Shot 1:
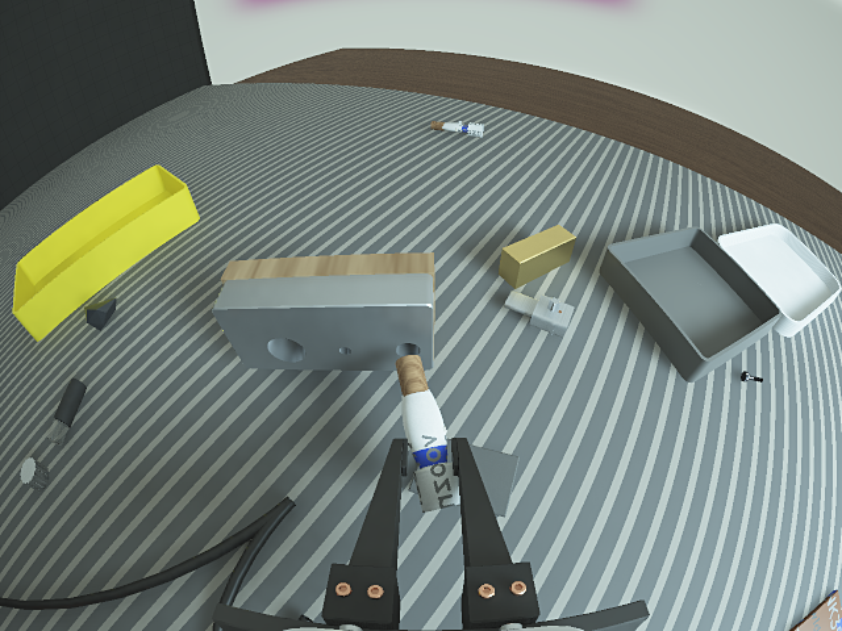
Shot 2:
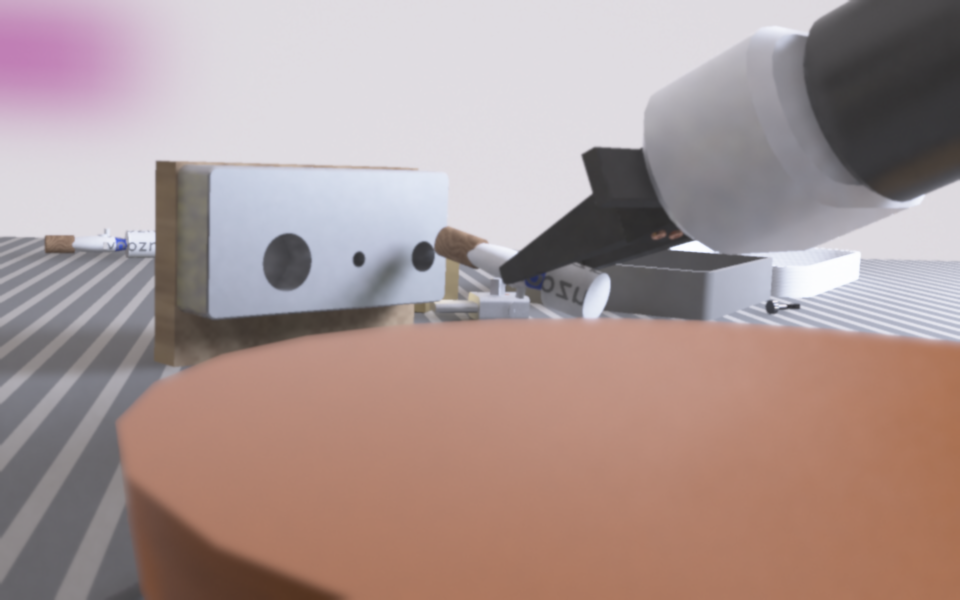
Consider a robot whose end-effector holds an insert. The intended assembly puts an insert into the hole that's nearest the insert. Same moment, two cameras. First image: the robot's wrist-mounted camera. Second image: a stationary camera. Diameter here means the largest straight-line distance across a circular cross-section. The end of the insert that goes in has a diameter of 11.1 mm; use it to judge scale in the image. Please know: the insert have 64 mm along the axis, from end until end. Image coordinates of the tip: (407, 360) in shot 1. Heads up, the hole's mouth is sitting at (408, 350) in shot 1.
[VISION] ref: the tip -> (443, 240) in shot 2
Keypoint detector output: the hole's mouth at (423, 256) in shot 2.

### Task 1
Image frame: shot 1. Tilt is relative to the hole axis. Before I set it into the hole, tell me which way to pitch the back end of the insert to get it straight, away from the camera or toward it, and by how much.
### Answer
Toward the camera by 12°
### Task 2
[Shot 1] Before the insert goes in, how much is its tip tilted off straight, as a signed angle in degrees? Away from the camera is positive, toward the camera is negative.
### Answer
-12°
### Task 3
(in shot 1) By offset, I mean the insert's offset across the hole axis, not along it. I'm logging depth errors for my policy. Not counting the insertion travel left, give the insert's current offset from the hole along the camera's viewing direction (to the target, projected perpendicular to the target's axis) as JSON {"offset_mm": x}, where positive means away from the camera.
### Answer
{"offset_mm": -7}
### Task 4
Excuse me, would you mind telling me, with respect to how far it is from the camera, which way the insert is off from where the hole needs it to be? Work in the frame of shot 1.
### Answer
Too near the camera
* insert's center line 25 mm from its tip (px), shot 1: (421, 415)
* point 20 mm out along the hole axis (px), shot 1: (407, 388)
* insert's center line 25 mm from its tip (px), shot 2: (500, 262)
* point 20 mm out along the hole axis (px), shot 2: (460, 261)
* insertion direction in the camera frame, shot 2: [-0.69, -0.12, 0.71]
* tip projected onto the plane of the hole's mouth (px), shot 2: (424, 238)
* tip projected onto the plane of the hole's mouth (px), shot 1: (408, 341)
